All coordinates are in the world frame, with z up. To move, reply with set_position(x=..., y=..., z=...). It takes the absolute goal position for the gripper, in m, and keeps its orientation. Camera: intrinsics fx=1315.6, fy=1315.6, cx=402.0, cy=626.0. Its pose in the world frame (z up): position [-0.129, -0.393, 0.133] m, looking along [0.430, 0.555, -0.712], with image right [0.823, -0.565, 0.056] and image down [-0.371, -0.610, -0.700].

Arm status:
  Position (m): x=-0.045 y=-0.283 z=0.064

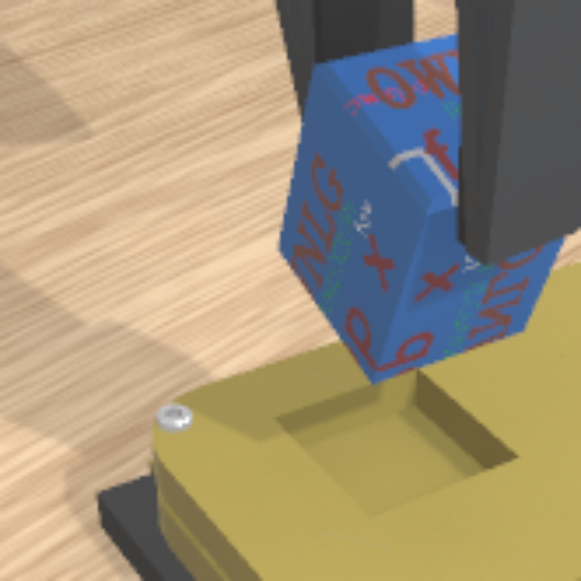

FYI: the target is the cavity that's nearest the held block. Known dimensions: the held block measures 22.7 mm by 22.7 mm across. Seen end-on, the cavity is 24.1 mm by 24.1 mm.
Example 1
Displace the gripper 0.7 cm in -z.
set_position(x=-0.045, y=-0.283, z=0.057)
